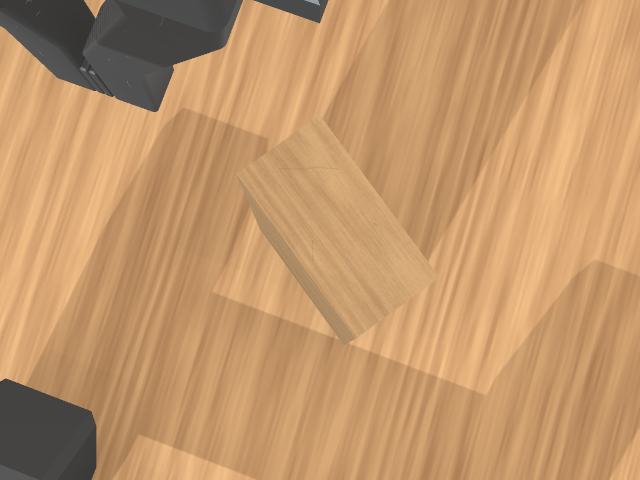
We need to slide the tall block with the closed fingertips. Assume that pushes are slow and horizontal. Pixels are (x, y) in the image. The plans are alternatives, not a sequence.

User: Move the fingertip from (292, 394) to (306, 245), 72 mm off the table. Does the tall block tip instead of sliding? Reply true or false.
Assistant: true

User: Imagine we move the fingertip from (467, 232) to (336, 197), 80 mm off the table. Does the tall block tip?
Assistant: Yes.
